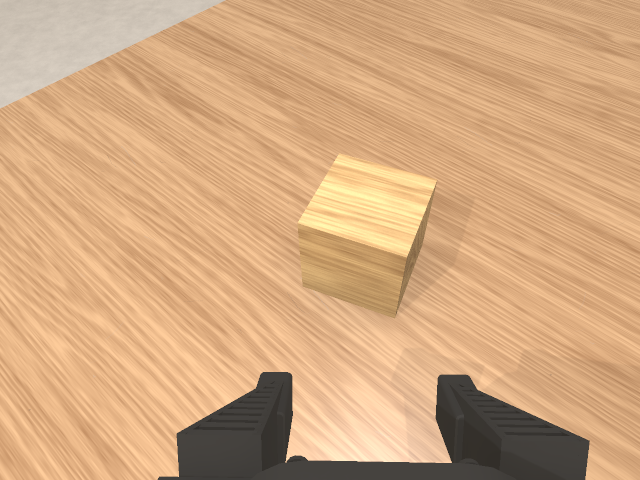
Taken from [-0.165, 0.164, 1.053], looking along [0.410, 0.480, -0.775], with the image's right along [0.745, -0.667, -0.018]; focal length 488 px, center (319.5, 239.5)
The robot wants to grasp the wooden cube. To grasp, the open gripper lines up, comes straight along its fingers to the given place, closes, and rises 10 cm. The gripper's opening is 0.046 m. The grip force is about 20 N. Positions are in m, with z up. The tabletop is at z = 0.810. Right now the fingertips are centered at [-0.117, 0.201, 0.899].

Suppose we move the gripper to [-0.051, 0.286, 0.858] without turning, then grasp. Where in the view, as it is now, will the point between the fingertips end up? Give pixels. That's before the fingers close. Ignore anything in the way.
[333, 226]

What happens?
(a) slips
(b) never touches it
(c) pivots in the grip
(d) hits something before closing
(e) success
d

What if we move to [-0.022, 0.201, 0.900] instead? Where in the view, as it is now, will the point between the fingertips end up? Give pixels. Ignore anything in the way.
[531, 240]

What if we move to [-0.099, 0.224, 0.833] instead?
[348, 390]
